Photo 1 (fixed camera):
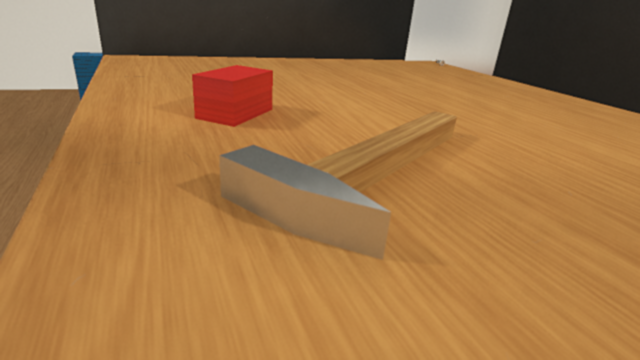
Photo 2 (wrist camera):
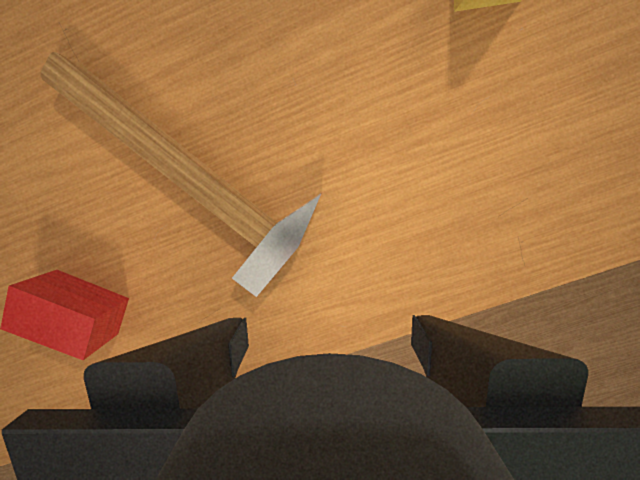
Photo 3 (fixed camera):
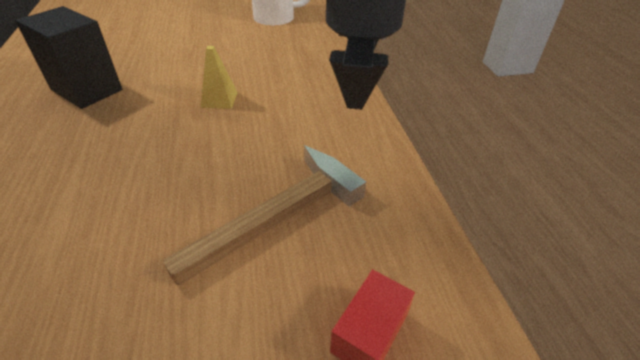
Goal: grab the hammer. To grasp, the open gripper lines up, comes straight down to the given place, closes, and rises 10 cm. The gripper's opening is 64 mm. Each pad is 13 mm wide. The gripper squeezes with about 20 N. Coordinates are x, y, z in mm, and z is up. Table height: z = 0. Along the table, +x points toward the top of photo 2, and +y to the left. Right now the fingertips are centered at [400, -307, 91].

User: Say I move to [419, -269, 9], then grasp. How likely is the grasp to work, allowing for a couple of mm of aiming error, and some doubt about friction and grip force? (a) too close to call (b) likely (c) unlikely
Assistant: a
